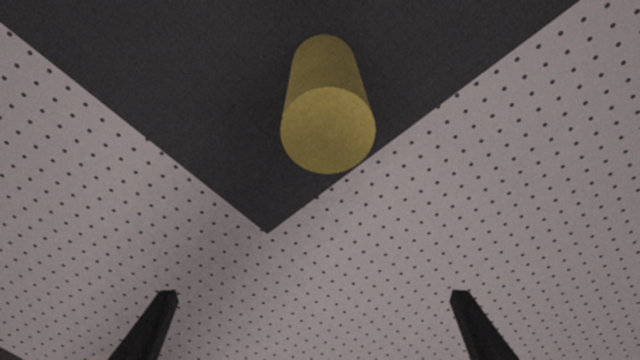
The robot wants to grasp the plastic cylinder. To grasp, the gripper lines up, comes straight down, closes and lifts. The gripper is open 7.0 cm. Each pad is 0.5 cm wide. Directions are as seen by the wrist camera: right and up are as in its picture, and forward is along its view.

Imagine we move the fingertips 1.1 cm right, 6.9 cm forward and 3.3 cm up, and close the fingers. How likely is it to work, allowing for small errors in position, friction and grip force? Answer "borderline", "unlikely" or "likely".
unlikely

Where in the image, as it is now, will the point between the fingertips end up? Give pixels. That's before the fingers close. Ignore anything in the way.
[341, 171]
